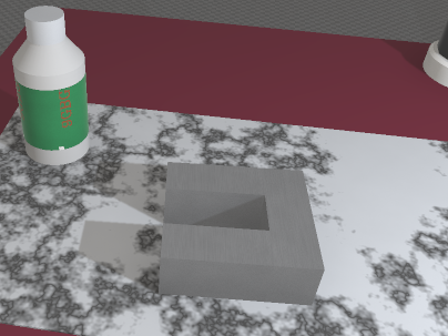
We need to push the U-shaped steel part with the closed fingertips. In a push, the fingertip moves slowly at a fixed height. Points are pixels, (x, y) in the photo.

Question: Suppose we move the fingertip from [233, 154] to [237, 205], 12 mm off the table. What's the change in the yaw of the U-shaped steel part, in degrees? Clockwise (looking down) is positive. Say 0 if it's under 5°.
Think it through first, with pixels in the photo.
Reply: In the photo, it goes mostly down.
The center of mass is at [242, 229]. Projected to the push's height, it's at [241, 234].
The push's line passes through the center of mass.
Pushing down, through the center of mass, slides it with almost no turn.
Answer: 0
